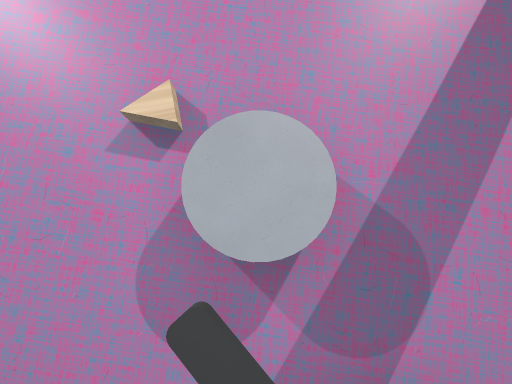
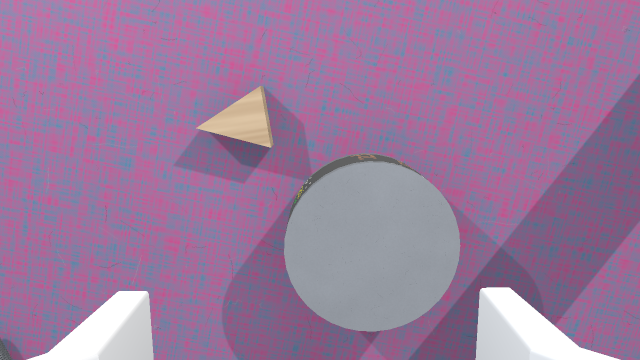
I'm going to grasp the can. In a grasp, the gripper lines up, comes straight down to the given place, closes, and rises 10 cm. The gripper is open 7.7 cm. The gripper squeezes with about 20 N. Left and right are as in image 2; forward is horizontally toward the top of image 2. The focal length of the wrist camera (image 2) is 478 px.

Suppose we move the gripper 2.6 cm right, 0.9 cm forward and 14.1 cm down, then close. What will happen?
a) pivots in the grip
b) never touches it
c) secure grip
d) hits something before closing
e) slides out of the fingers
d

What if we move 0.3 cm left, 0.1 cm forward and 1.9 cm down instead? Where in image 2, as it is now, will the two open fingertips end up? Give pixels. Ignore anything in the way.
(163, 299) and (443, 297)

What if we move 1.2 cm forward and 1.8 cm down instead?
(171, 263) and (457, 261)
